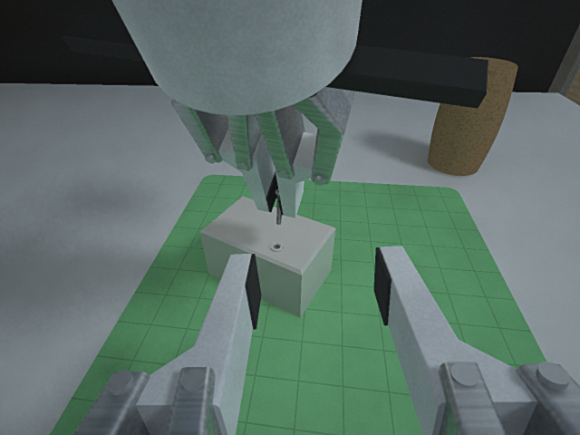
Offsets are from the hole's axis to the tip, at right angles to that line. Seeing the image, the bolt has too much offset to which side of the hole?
The right

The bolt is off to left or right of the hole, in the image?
Right

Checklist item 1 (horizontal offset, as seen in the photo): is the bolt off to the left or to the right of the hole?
Right

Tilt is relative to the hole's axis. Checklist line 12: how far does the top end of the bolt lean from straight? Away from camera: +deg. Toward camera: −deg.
-4.8°
